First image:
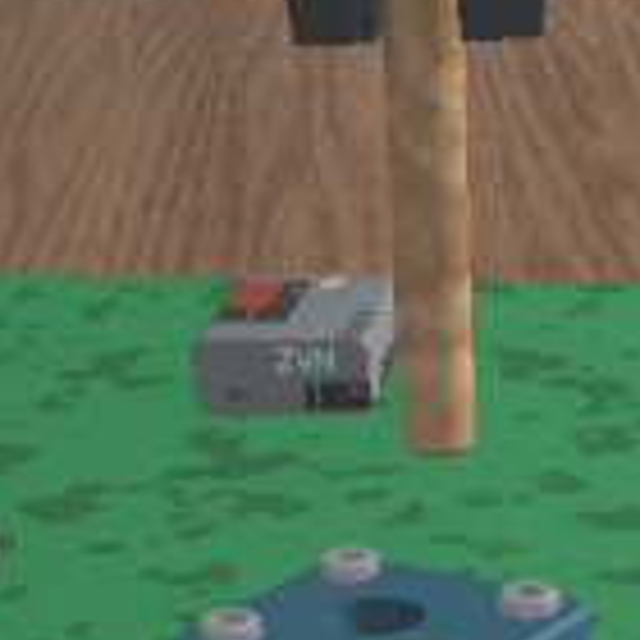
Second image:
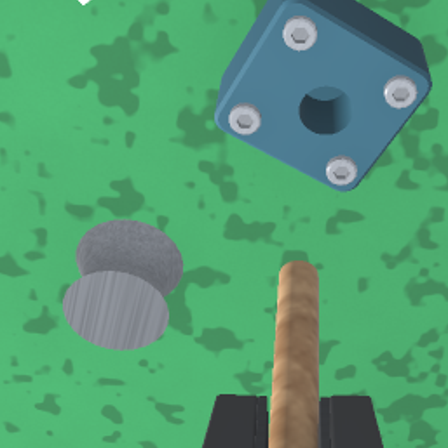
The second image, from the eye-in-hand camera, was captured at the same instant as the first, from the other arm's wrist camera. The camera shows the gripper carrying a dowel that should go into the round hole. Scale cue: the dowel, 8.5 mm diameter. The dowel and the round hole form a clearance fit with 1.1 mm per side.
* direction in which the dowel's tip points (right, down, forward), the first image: [0.02, 0.88, 0.48]

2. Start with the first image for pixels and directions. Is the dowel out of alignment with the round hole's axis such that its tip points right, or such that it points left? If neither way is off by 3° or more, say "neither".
neither
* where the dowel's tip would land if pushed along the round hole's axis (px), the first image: (439, 501)
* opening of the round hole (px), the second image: (326, 111)
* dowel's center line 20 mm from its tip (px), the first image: (431, 273)

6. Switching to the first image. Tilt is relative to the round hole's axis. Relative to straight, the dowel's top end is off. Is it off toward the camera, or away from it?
toward

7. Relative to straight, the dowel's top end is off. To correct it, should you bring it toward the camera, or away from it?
away
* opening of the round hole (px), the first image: (374, 616)
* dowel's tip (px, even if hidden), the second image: (298, 273)

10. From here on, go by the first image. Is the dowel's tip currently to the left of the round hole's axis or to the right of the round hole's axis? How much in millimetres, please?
7.7 mm right

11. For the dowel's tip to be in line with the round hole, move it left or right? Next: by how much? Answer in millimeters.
7.7 mm left
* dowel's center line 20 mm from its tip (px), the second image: (297, 334)
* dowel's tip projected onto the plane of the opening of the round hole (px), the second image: (299, 255)

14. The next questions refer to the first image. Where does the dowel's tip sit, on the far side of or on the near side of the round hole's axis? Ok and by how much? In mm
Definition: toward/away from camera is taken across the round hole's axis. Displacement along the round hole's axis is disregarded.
35.4 mm to the far side
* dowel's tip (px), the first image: (437, 447)
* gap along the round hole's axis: 6.4 mm
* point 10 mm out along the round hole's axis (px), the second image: (327, 135)
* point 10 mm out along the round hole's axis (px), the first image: (368, 523)

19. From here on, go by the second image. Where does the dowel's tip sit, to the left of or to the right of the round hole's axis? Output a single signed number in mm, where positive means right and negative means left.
-5.9

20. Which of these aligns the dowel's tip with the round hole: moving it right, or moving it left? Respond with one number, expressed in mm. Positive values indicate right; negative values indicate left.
5.9
